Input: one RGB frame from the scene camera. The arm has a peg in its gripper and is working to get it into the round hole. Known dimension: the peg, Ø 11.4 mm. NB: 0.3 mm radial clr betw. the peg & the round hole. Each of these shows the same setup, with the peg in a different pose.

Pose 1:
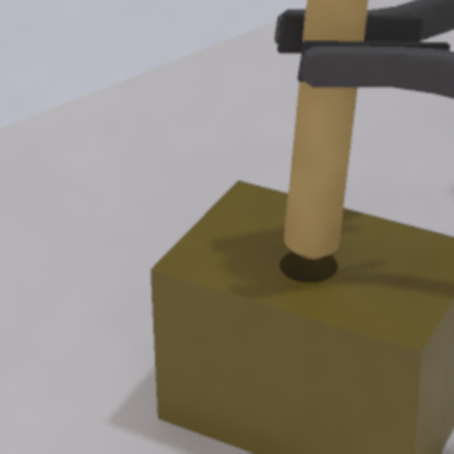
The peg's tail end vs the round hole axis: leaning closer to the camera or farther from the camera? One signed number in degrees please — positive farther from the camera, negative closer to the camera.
0
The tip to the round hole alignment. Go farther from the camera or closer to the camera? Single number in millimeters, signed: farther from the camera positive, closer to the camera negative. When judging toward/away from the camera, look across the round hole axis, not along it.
-2.9
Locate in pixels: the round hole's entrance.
[308, 265]
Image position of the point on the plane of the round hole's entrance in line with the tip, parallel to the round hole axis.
[310, 257]

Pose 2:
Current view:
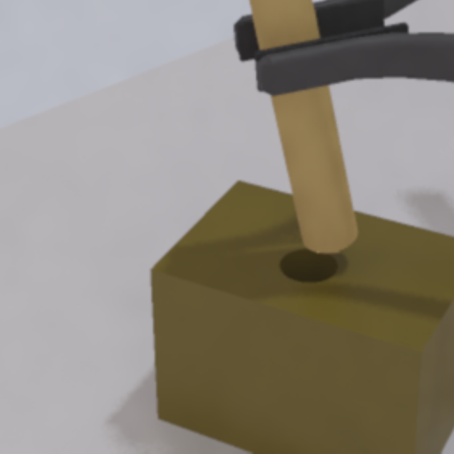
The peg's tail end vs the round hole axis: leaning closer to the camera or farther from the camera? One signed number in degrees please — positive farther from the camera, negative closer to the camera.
-3
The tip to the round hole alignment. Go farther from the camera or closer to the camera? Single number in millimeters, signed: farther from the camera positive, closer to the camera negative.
-1.7
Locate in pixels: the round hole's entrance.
[308, 265]
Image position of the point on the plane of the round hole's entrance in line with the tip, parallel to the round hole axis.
[331, 261]

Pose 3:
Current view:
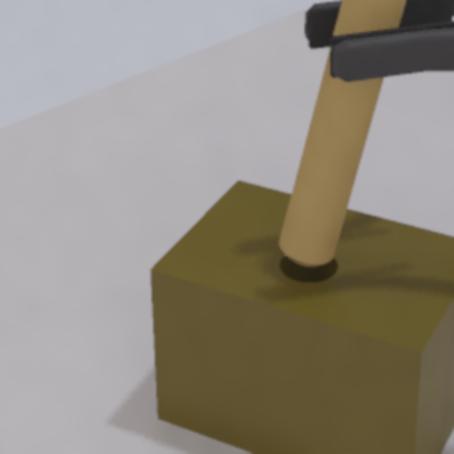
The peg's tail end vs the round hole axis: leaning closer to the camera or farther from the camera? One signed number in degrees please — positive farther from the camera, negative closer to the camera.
4
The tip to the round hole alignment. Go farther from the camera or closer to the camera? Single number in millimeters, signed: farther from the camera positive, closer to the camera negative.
1.4
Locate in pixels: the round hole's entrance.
[308, 265]
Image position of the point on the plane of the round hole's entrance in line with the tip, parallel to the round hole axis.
[304, 269]

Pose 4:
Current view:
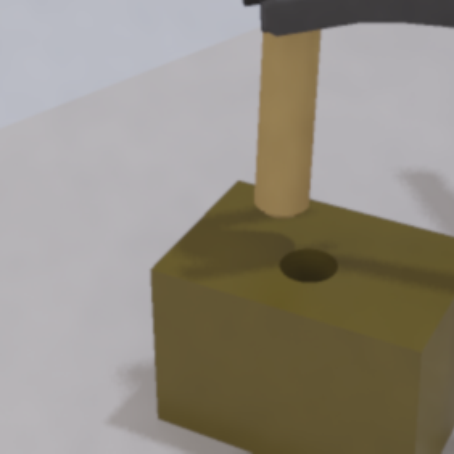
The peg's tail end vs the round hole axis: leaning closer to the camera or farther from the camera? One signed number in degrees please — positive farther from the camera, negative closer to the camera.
3
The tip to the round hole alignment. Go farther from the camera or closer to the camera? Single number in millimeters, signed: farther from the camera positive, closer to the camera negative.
-6.5
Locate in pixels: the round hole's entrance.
[308, 265]
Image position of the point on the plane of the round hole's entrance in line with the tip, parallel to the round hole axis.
[281, 246]

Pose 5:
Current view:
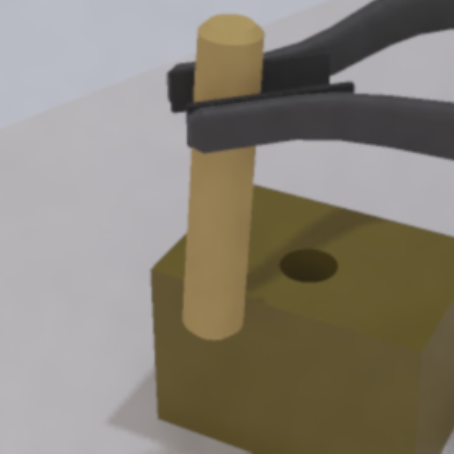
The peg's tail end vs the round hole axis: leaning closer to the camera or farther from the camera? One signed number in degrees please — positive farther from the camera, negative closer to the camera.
2
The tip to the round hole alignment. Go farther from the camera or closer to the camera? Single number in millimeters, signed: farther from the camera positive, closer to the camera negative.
23.0
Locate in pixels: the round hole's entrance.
[308, 265]
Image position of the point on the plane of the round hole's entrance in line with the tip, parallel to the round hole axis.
[212, 336]

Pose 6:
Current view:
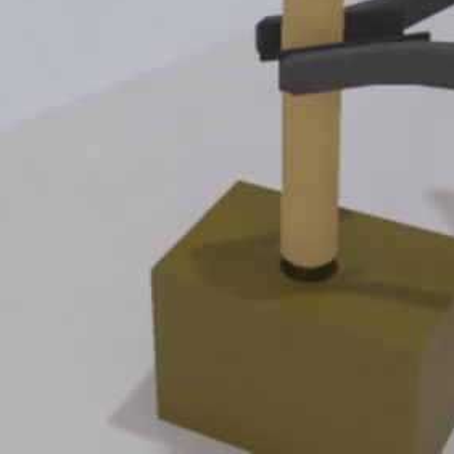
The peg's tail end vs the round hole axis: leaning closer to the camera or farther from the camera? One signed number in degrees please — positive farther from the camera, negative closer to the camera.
0
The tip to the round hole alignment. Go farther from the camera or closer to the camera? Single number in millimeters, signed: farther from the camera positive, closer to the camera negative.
0.0
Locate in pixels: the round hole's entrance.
[308, 265]
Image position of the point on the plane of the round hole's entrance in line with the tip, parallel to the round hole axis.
[308, 265]

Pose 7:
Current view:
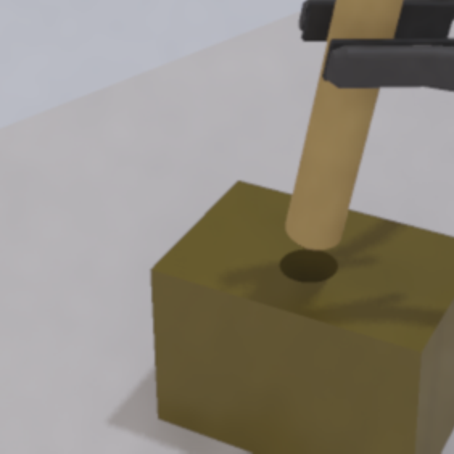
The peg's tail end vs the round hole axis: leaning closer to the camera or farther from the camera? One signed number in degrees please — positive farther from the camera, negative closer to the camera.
-6
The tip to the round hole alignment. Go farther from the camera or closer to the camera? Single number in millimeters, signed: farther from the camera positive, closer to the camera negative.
3.1
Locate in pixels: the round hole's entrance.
[308, 265]
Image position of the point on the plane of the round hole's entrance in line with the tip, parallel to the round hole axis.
[311, 274]
